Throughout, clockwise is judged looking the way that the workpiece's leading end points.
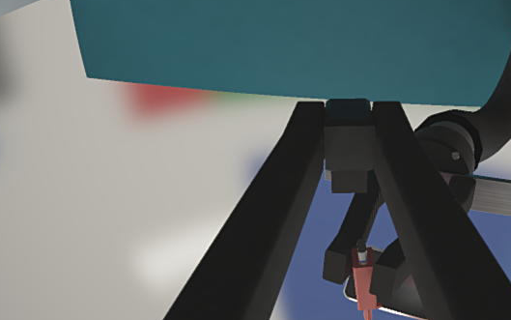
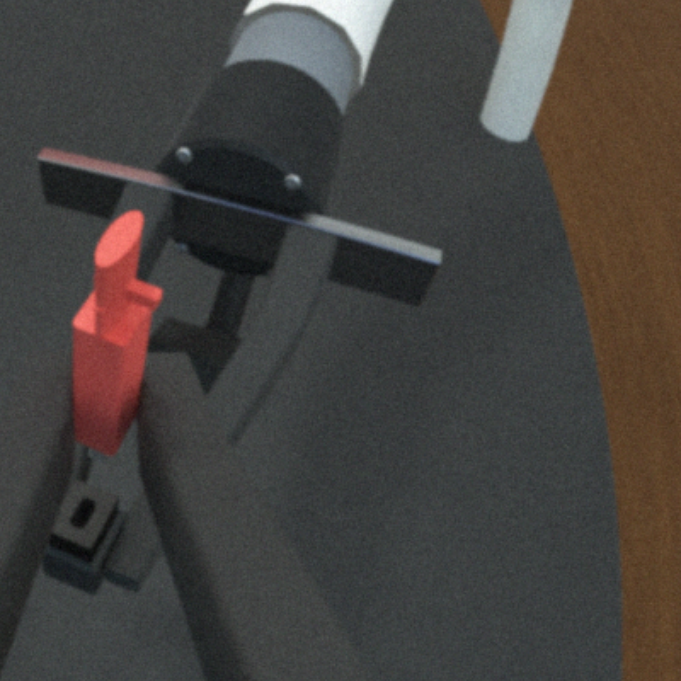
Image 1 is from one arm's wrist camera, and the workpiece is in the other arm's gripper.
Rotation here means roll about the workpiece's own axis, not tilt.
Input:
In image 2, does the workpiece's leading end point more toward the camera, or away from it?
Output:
Away
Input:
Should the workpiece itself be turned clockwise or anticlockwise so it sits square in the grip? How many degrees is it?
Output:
Anticlockwise, 26°
